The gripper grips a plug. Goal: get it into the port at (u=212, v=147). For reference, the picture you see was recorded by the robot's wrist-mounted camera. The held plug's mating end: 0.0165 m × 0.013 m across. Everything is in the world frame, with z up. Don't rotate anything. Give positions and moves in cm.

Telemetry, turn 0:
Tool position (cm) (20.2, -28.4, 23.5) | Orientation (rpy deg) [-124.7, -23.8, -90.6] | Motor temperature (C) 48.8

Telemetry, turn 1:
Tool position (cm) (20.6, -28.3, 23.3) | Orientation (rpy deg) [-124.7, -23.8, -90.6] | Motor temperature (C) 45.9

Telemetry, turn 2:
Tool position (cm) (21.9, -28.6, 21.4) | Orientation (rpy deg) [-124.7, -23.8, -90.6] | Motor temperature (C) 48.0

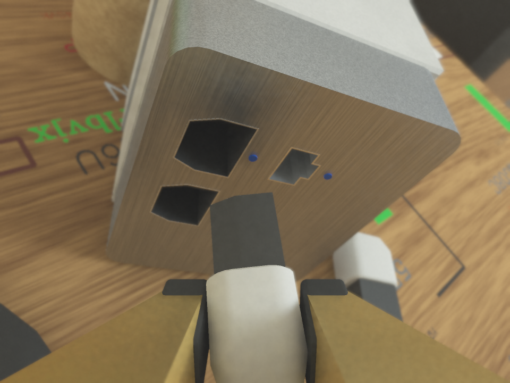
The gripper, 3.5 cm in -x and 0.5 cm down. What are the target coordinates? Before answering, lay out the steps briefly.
Now at (21.9, -28.6, 21.4)
Move by (-3.5, 0.0, -0.5)
x: 21.9 - 3.5 = 18.4
y: -28.6 + 0.0 = -28.6
z: 21.4 - 0.5 = 20.9
=> (18.4, -28.6, 20.9)
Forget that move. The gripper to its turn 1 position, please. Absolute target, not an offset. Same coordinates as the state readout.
(20.6, -28.3, 23.3)
